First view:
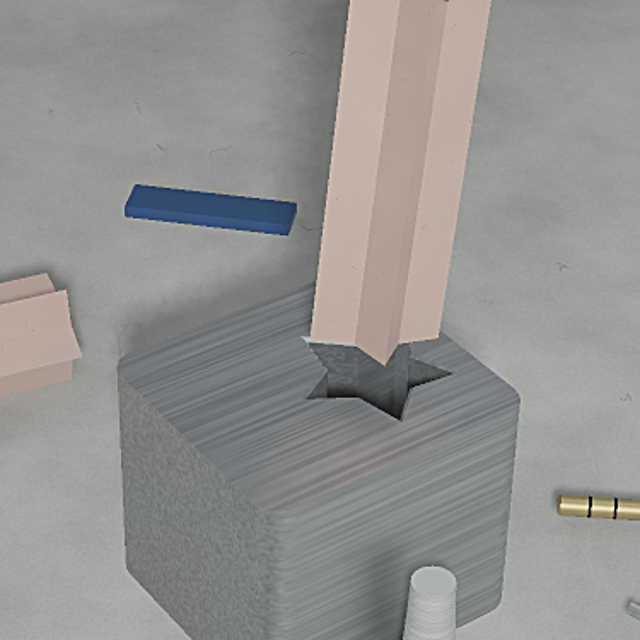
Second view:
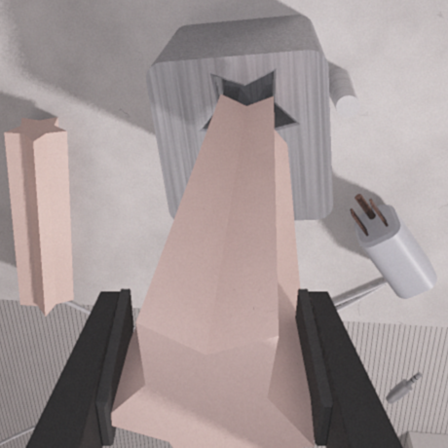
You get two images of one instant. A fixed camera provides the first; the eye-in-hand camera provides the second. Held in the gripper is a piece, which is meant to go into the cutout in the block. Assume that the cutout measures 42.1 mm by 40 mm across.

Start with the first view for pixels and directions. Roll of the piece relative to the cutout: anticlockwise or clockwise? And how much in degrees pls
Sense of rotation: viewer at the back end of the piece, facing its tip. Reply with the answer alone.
7 degrees clockwise
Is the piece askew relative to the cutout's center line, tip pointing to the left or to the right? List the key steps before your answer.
Tip at [370, 327]
50 mm back along its center line: [392, 160]
If it were straight, that would be at [376, 165]
The difference has a component of 15.6 px to the right
At about 3.98 px/mm, that's 15.6 / 3.98 = 3.9 mm
Its back end leans asin(3.9 / 50) = 4° that way, so its tip points to the left
Final answer: left
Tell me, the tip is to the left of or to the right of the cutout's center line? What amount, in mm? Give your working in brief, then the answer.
Tip at [370, 327], cutout at [372, 369]
Gap along the axis ≈ 14.3 mm
Pushed straight in, it lands at [368, 370]
Its miss has a component of 4.7 px to the left
Scale that way ≈ 3.73 px/mm
Offset = 4.7 / 3.73 = 1.3 mm
Final answer: 1.3 mm left
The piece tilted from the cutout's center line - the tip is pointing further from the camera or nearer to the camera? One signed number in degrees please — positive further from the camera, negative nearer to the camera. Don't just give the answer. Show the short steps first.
Tip at [370, 327]
50 mm back along its center line: [392, 160]
If it were straight, that would be at [376, 165]
The difference has a component of 6.3 px further from the camera
At about 2.08 px/mm, that's 6.3 / 2.08 = 3.0 mm
Its back end leans asin(3.0 / 50) = 3° that way, so its tip points nearer to the camera
Final answer: -3
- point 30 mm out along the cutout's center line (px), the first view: [377, 276]
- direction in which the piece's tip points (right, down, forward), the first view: [-0.10, 0.82, 0.56]
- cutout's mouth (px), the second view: [246, 112]
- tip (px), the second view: [245, 129]
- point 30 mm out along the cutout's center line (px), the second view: [243, 143]
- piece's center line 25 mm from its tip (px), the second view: [242, 152]
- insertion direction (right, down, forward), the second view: [0.10, -0.37, 0.93]
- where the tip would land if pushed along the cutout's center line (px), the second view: [247, 115]
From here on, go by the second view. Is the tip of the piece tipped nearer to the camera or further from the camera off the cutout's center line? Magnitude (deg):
6 degrees further
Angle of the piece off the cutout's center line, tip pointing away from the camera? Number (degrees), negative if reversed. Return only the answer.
6
